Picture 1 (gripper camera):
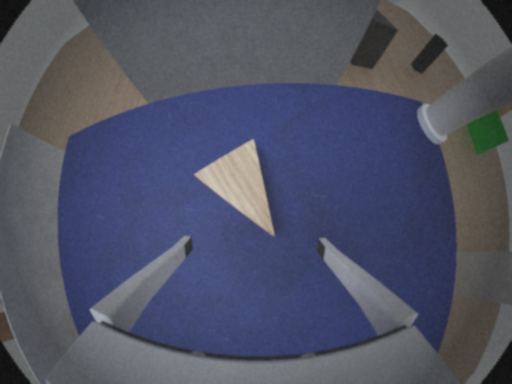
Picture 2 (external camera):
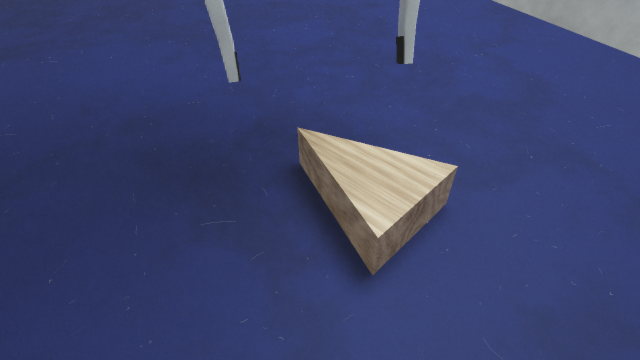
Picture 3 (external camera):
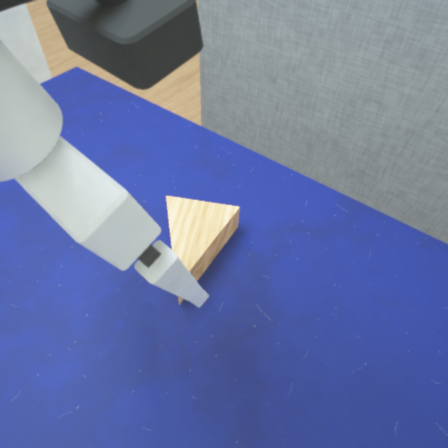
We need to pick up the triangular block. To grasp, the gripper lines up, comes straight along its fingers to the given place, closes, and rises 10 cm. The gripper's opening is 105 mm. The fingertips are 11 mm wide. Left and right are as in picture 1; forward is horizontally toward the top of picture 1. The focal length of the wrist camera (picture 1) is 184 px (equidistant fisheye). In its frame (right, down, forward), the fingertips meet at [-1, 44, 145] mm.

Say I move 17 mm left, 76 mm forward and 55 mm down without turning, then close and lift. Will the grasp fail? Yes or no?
No

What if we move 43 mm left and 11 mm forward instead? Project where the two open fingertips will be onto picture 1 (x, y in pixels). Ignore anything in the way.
[150, 227] and [266, 233]

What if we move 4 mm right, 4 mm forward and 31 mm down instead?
[206, 236] and [310, 237]
